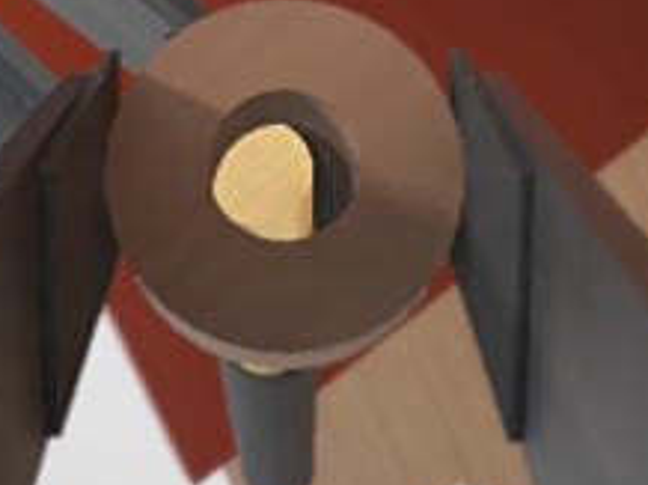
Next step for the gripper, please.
Swing the held component's back end 9° further from the camera, pivoting on its leading end. Move the held component 3.1 mm to the left and 11.9 mm further from the camera. Then push it straight on.
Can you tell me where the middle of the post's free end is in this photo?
(255, 169)
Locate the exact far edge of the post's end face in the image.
(253, 118)
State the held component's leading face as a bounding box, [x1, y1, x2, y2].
[119, 40, 448, 369]
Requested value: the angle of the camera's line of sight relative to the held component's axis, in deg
15
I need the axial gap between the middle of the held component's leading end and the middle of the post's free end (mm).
19.6
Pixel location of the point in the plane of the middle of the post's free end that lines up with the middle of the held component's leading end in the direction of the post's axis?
(286, 263)
